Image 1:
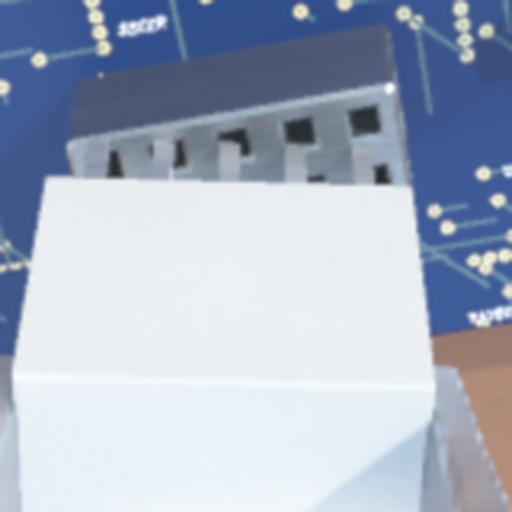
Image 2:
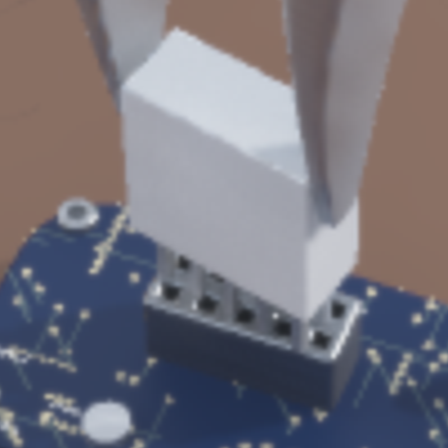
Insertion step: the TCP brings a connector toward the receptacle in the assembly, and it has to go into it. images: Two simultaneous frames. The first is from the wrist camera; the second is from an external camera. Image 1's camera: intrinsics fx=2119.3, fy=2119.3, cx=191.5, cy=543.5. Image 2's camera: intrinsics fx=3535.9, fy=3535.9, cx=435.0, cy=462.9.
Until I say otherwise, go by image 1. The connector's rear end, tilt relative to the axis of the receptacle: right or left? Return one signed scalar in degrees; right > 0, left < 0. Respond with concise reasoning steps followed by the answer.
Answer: Tip at (228, 181)
30 mm back along its center line: (223, 390)
If it were straight, that would be at (223, 390)
The difference has a component of 0.0 px right
At about 14.97 px/mm, that's 0.0 / 14.97 = 0.0 mm
Its rear end leans asin(0.0 / 30) = 0° that way
=> 0

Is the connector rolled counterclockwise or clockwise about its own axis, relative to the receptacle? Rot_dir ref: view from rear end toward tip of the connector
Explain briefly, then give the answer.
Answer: Across its tip, its midline runs from (89, 178) to (368, 185)
Matched to the receptacle, that would run from (92, 205) to (367, 157)
So it's rolled about 13° clockwise
=> clockwise

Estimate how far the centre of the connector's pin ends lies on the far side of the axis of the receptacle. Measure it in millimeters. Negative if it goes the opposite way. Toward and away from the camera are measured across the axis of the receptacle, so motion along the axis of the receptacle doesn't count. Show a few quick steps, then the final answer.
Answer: Image 1: tip at (228, 181), receptacle at (240, 175)
Image 2: tip at (244, 297), receptacle at (252, 299)
Let g be the gap along the axis, d the offset away from image 1's camera, and s the offset to the right in image 1
s ≈ -0.9 mm
In image 1 it looks 0.5 mm out along the axis: 0.46 g + 0.89 d + 0.01 s = 0.5
In image 2 it looks 0.2 mm out along the axis: 0.6 g - 0.66 d - 0.46 s = 0.2
Solving: g = 0.2 mm, d = 0.5 mm
=> 0.5

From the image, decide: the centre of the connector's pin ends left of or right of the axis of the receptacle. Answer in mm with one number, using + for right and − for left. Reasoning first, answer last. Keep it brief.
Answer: Tip at (228, 181), receptacle at (240, 175)
Gap along the axis ≈ 0.1 mm
Pushed straight in, it lands at (228, 180)
Its miss has a component of 11.9 px left
Scale that way ≈ 12.81 px/mm
Offset = 11.9 / 12.81 = 0.9 mm
=> -0.9
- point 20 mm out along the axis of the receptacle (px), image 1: (238, 307)
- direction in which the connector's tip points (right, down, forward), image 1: [0.03, -0.60, 0.80]
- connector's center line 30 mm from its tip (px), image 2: (240, 145)
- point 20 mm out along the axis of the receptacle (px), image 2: (250, 200)
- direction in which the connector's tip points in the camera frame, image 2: [-0.03, 0.56, 0.83]
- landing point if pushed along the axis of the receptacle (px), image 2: (244, 298)
